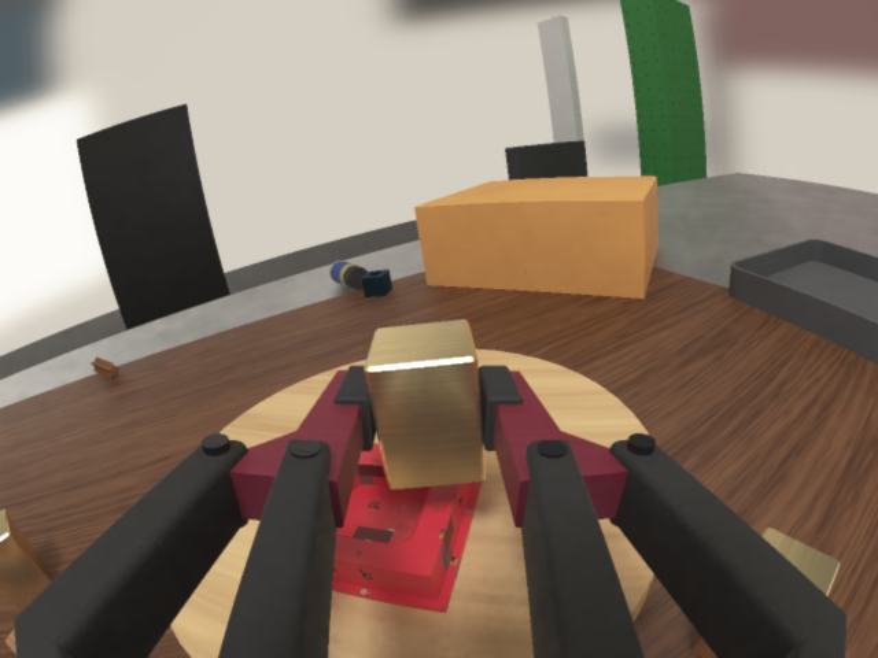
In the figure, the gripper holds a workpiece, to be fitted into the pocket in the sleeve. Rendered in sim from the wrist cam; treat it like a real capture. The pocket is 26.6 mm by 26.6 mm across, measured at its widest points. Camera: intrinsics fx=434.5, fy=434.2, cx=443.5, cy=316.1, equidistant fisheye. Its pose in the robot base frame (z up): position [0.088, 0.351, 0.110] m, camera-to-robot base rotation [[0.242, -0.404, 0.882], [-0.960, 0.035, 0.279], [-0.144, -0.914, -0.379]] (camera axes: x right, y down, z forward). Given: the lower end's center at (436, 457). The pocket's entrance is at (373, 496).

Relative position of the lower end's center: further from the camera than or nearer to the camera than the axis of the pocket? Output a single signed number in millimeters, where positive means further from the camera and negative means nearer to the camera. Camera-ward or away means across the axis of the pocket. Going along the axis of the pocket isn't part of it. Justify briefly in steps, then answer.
Lower end at (436, 457), pocket at (373, 496)
Gap along the axis ≈ 12.3 mm
Pushed straight in, it lands at (443, 493)
Its miss has a component of 14.7 px nearer to the camera
Scale that way ≈ 2.68 px/mm
Offset = 14.7 / 2.68 = 5.5 mm
Final answer: -5.5
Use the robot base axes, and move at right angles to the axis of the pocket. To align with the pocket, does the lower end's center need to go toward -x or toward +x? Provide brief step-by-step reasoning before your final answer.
Move to the right ≈ -17.6 mm, along [0.48, -0.87, 0.00]
Move further from the camera ≈ 5.5 mm, along [0.87, 0.48, 0.00]
x: -17.6 × 0.48 + 5.5 × 0.87 = -3.7 mm
Final answer: -x
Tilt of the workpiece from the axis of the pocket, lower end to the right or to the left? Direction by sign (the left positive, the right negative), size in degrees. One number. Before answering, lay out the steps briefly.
Lower end at (436, 457)
30 mm back along its center line: (420, 342)
If it were straight, that would be at (413, 346)
The difference has a component of 8.4 px to the right
At about 4.88 px/mm, that's 8.4 / 4.88 = 1.7 mm
Its top leans asin(1.7 / 30) = 3° that way, so its lower end points to the left
Final answer: 3
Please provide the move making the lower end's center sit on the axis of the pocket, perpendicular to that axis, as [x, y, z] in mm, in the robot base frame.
[-3.7, 18.1, 0.0]
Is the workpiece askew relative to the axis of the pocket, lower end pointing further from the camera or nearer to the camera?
nearer
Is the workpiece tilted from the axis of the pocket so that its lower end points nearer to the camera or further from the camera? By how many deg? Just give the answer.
2° nearer
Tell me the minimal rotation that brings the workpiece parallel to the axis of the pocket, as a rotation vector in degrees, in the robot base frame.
[-2, -3, 0]
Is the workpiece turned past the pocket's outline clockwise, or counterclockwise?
counterclockwise
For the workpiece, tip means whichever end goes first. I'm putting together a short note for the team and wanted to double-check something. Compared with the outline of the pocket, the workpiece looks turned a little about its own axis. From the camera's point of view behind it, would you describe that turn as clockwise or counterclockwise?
Counterclockwise
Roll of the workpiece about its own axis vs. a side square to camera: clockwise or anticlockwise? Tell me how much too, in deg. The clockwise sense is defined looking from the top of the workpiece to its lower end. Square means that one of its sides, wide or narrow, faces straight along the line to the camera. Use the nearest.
4° clockwise
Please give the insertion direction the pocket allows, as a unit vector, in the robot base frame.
[0.00, 0.00, -1.00]
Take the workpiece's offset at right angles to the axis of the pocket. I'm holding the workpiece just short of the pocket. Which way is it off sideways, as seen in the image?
Right.
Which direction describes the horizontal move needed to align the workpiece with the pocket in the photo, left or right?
Left
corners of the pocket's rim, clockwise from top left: (348, 459), (435, 466), (405, 542), (307, 525)
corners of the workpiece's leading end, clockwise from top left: (396, 437), (474, 429), (483, 481), (391, 489)
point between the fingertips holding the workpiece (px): (428, 389)
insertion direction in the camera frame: [0.14, 0.91, 0.38]
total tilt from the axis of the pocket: 4°
